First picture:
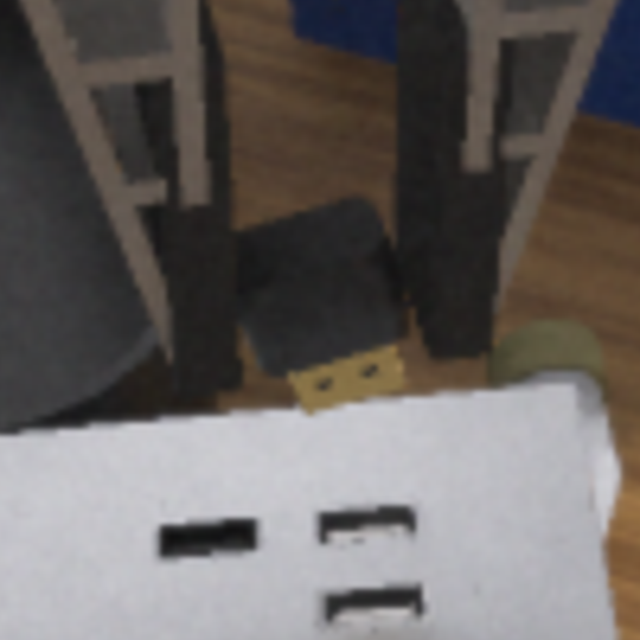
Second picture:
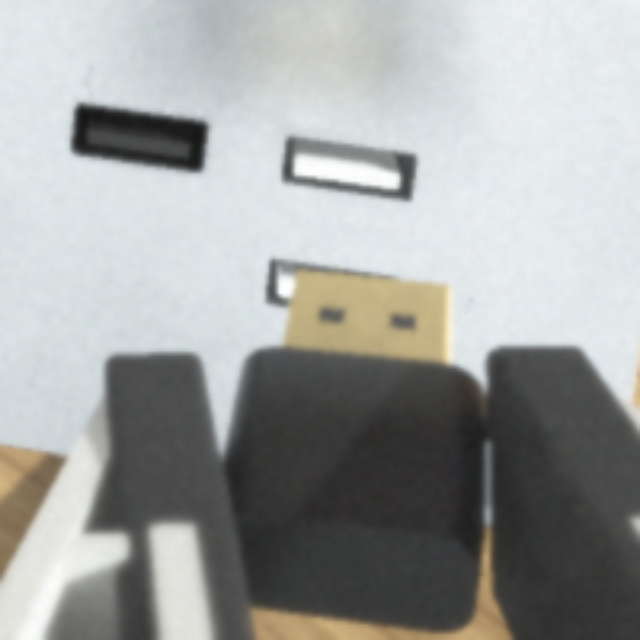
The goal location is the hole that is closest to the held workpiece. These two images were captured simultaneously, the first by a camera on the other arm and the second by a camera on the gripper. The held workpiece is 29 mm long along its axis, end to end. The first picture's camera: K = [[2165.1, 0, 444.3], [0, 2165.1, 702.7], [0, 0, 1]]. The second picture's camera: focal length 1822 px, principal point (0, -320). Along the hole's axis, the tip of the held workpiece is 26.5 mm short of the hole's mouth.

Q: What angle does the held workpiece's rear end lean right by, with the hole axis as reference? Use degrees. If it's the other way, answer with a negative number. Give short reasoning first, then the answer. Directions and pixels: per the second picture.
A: Tip at (372, 300)
20 mm back along its center line: (354, 472)
If it were straight, that would be at (396, 435)
The difference has a component of 48.7 px left
At about 14.8 px/mm, that's 48.7 / 14.8 = 3.3 mm
Its rear end leans asin(3.3 / 20) = 9° that way, so its tip points right
Answer: -9
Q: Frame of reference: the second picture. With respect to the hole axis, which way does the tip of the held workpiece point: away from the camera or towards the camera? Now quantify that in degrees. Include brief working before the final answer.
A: Tip at (372, 300)
20 mm back along its center line: (354, 472)
If it were straight, that would be at (396, 435)
The difference has a component of 35.1 px away from the camera
At about 13.9 px/mm, that's 35.1 / 13.9 = 2.5 mm
Its rear end leans asin(2.5 / 20) = 7° that way, so its tip points towards the camera
Answer: 7 deg towards
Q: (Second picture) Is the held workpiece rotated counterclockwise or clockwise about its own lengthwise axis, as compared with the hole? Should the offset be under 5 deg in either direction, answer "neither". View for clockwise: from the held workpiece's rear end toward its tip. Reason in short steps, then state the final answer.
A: Across its tip, its midline runs from (295, 293) to (450, 307)
Matched to the hole, that would run from (296, 283) to (450, 316)
So it's rolled about 8° counterclockwise
Answer: Counterclockwise
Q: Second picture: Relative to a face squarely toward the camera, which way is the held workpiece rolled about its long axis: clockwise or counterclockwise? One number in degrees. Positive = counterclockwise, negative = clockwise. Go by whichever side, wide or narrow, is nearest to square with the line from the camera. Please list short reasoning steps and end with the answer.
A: Across its tip, its midline runs from (295, 293) to (450, 307)
Square to the camera, that would run from (295, 286) to (450, 314)
So it's rolled about 6° counterclockwise
Answer: 6
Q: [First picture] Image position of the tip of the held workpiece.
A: (351, 386)
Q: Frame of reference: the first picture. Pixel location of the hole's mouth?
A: (366, 523)
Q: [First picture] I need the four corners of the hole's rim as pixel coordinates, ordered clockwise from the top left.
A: (315, 513), (413, 503), (416, 534), (318, 543)
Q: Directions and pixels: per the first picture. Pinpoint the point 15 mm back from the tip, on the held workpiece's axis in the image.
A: (327, 317)
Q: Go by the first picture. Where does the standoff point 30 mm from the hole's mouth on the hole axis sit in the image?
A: (349, 365)
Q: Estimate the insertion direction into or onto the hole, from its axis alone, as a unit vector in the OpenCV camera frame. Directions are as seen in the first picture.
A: [0.03, 0.52, 0.85]
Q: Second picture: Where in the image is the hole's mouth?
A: (348, 168)
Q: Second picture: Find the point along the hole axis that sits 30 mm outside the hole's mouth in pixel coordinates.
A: (376, 320)
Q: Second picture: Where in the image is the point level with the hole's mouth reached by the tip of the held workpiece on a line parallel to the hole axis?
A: (348, 168)
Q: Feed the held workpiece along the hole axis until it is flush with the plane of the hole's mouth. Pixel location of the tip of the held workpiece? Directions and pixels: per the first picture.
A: (365, 524)
